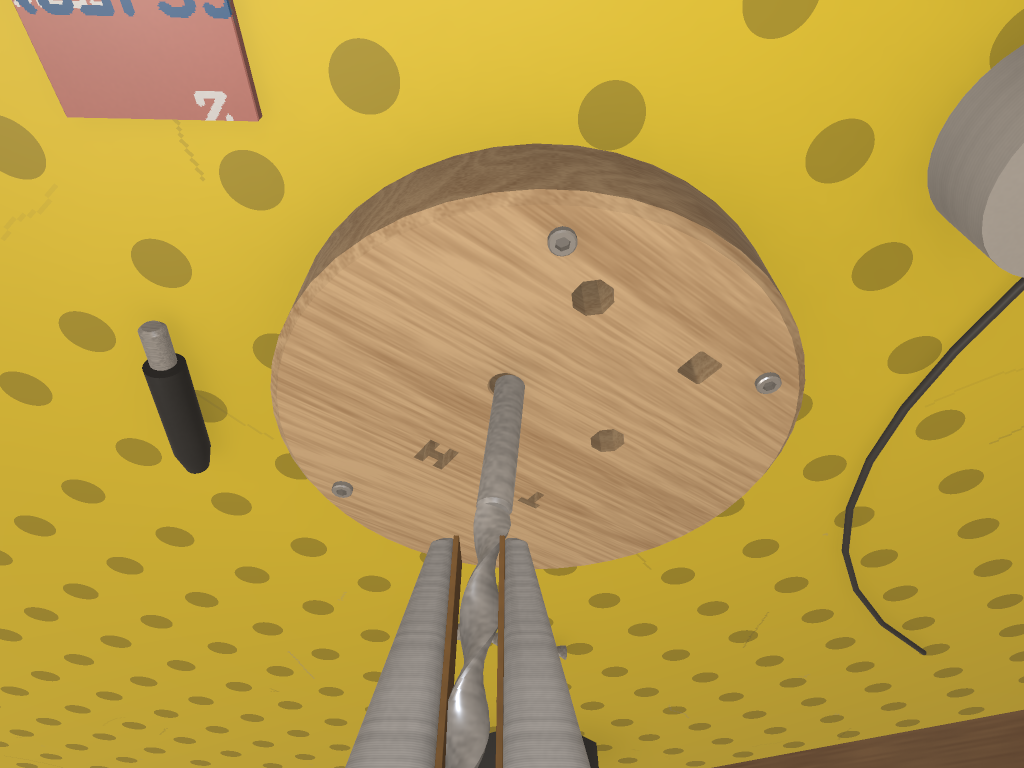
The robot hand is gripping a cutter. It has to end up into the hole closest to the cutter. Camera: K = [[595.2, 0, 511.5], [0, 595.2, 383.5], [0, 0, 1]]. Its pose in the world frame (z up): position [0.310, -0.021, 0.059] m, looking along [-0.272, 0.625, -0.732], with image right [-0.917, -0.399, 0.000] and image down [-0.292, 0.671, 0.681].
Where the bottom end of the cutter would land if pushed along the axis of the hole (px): (510, 377)

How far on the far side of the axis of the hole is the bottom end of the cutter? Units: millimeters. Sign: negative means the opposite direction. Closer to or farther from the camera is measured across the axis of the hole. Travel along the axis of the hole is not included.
-2.2

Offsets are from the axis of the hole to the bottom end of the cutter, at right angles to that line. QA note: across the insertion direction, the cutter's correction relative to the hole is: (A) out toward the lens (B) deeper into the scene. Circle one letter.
B

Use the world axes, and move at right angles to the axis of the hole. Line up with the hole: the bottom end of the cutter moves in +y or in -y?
+y
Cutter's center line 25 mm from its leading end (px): (496, 490)

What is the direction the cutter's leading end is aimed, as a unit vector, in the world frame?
[-0.08, -0.04, -1.00]
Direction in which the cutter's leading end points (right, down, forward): [0.09, -0.68, 0.72]
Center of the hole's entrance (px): (505, 386)
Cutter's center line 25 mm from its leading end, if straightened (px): (510, 489)
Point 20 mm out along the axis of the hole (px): (504, 465)
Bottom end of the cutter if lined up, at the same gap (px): (505, 392)

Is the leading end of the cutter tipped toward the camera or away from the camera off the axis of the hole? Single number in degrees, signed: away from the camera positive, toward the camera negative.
0

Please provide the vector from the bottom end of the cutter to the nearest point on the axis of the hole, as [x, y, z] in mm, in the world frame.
[0.1, 2.4, 0.0]

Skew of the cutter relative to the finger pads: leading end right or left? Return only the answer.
Right
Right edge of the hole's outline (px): (520, 386)

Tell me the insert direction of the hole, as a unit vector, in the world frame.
[0.00, 0.00, -1.00]

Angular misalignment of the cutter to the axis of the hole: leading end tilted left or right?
Right
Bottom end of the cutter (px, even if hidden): (510, 383)
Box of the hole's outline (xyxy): [489, 374, 520, 397]
